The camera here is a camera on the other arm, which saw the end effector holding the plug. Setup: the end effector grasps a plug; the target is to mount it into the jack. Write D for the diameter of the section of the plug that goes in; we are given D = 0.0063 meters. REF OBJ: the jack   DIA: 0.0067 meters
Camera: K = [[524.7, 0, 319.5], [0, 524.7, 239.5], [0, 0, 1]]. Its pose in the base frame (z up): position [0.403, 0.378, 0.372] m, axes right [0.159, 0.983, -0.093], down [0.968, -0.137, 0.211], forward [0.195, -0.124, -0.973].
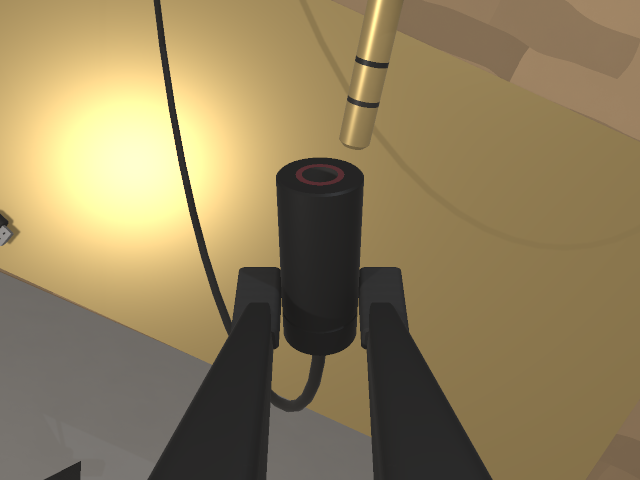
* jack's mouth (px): [320, 174]
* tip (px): [353, 145]
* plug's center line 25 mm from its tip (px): [382, 15]
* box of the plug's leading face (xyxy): [342, 141, 363, 149]
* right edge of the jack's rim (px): [338, 174]
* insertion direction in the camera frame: [0.00, 0.84, 0.54]
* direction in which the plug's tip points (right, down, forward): [-0.18, 0.85, 0.50]
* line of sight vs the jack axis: 65°

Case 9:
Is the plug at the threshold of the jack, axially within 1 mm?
yes
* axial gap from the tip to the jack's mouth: 0.5 mm
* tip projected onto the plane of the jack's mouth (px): [353, 147]
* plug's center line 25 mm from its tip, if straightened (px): [358, 14]

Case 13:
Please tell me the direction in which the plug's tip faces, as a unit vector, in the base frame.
[0.89, -0.35, -0.29]

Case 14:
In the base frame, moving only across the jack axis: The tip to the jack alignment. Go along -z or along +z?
+z

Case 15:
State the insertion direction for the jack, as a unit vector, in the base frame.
[0.92, -0.18, -0.34]

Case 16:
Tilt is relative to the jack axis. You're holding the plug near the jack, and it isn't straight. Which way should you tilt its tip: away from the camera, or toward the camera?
away

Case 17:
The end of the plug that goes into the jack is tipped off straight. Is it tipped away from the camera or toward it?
toward

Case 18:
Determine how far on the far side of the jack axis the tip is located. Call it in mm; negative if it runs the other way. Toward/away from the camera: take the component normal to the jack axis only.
12.8
